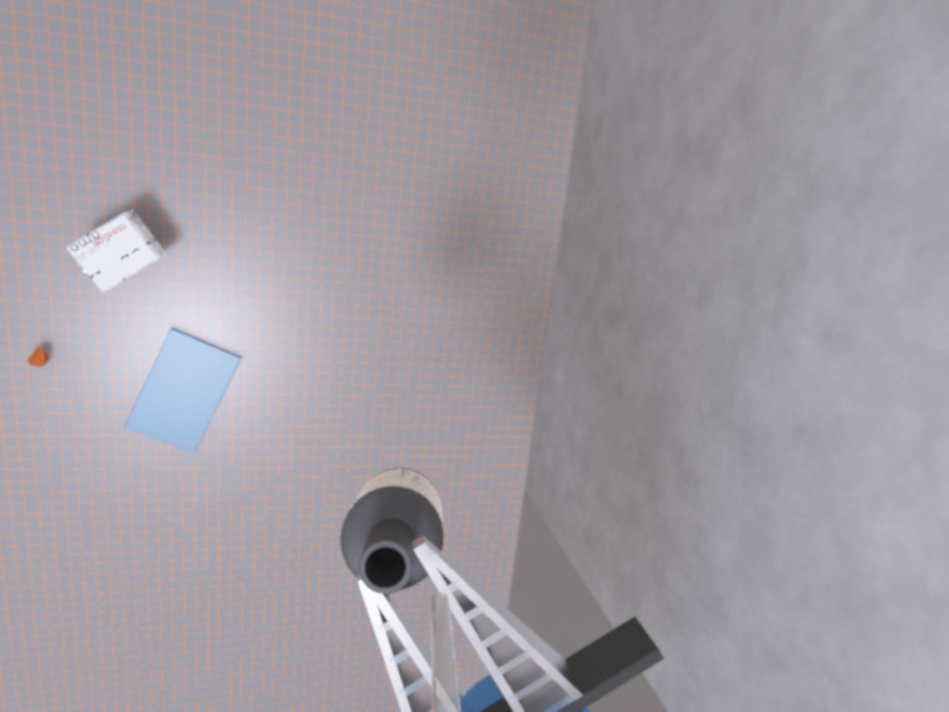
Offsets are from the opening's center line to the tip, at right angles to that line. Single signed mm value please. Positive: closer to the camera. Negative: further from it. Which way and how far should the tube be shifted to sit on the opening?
9
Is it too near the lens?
No
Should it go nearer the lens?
Yes
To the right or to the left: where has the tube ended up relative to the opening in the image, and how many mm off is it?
To the right, 18 mm
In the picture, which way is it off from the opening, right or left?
right
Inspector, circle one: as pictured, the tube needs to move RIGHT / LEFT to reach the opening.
Left
